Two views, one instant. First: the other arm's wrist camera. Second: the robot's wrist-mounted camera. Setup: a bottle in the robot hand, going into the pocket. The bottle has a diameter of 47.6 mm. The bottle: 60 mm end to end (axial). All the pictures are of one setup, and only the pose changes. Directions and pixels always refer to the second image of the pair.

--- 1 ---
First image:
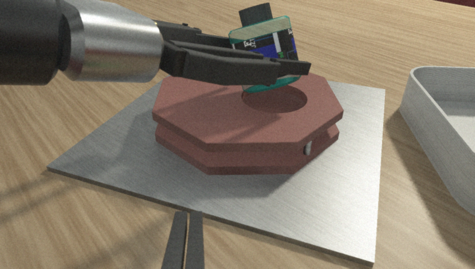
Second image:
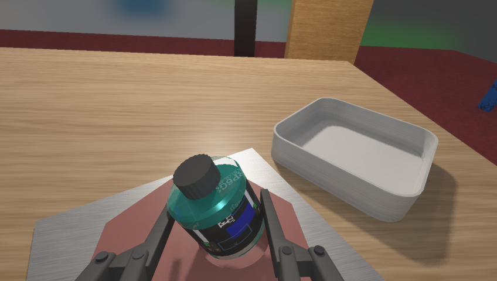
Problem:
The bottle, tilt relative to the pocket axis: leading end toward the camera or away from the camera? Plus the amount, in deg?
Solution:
away, 1 deg

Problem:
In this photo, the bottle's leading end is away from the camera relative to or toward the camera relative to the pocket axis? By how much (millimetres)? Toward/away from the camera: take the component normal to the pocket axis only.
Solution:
toward, 3 mm

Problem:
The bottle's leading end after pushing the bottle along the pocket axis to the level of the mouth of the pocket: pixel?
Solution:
(234, 235)

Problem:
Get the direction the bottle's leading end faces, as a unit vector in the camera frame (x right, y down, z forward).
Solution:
[0.35, 0.74, 0.57]

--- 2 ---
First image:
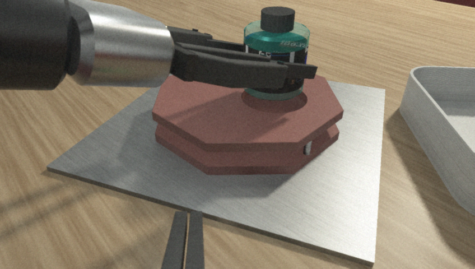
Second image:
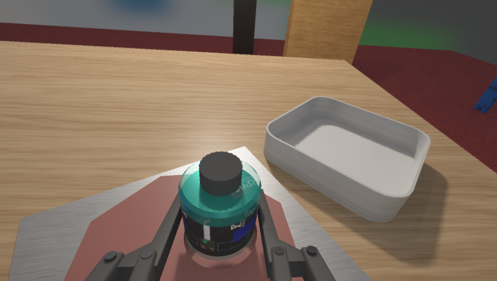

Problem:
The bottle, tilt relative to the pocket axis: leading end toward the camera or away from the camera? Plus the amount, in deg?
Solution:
away, 1 deg

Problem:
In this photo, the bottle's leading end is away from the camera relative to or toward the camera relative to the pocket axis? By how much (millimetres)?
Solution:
toward, 3 mm

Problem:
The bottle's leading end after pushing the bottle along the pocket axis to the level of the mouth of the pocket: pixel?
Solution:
(220, 234)

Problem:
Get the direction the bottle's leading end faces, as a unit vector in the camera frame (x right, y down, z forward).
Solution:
[-0.08, 0.80, 0.59]

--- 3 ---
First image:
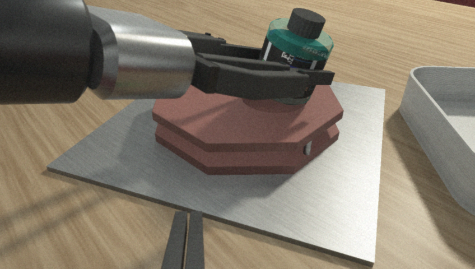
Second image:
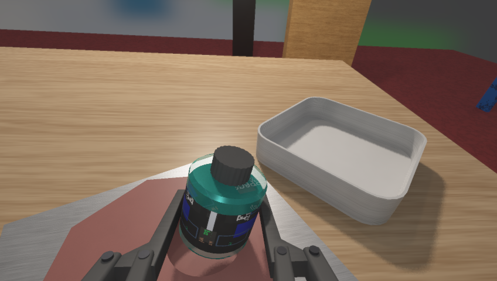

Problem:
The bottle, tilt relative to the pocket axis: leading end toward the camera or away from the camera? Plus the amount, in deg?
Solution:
toward, 6 deg

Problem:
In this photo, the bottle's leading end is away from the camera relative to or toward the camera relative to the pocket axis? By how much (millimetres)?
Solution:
toward, 2 mm

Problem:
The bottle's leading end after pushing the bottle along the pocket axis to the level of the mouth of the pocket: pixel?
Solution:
(215, 236)

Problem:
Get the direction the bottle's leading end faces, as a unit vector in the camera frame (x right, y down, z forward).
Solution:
[-0.26, 0.86, 0.43]
